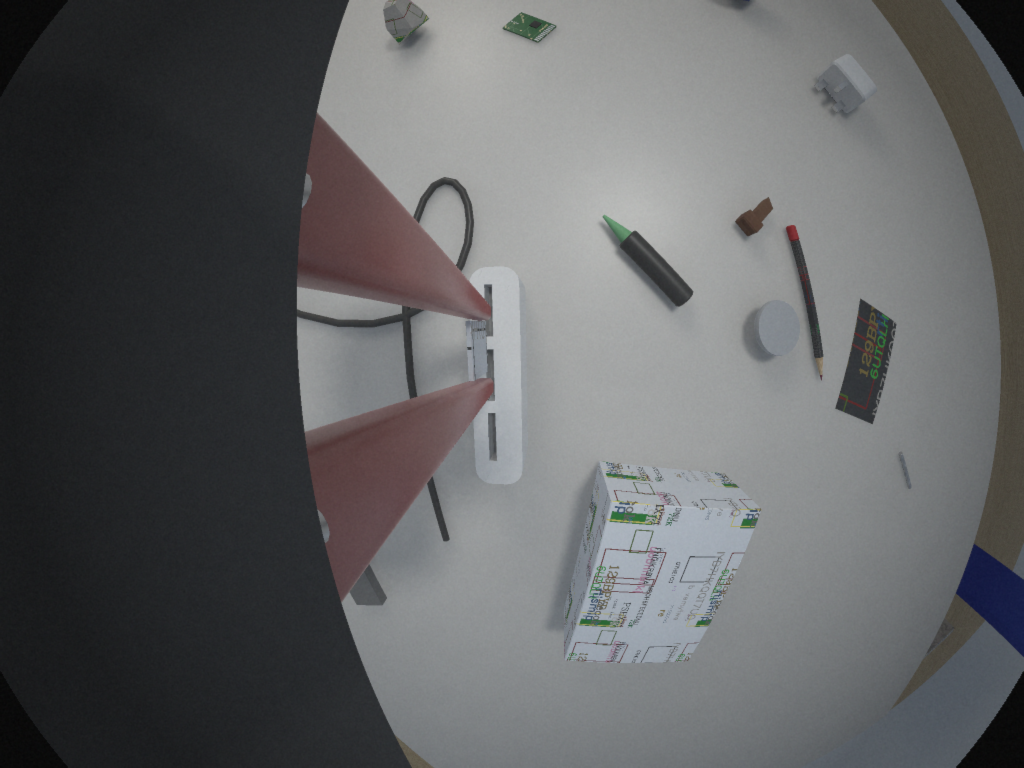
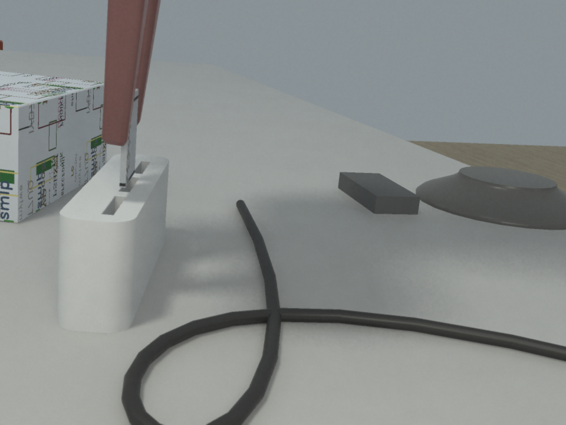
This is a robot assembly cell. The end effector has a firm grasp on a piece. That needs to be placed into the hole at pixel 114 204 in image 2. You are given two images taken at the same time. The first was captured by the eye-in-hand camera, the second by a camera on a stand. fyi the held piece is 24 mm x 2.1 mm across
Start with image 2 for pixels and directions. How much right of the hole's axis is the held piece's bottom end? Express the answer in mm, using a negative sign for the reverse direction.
4.1
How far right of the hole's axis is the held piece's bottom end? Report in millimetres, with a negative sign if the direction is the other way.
4.1
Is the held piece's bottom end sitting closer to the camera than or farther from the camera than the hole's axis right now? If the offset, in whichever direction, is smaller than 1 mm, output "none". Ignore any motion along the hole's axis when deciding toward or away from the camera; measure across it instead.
farther
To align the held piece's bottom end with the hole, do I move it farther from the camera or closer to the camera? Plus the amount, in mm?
closer, 16.8 mm
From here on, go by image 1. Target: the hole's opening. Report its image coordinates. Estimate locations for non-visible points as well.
[488, 310]
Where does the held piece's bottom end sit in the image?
[484, 346]
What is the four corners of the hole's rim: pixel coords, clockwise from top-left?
[484, 284], [491, 284], [493, 336], [485, 336]
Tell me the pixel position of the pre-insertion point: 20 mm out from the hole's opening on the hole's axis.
[480, 308]
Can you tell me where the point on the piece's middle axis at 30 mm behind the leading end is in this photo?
[470, 350]
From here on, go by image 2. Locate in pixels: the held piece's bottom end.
[127, 180]
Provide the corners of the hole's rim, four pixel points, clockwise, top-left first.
[115, 195], [126, 196], [113, 214], [101, 213]
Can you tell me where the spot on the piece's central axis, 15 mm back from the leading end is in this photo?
[129, 139]
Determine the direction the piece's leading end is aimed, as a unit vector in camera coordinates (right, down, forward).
[-0.10, 0.96, 0.26]
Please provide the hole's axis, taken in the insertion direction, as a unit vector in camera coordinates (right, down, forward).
[-0.10, 0.96, 0.26]
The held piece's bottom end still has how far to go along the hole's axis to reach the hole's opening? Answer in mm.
4.9 mm
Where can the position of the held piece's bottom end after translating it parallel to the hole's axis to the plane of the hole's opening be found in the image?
[126, 193]
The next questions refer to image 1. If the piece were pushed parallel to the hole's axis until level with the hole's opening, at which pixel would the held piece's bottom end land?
[486, 345]
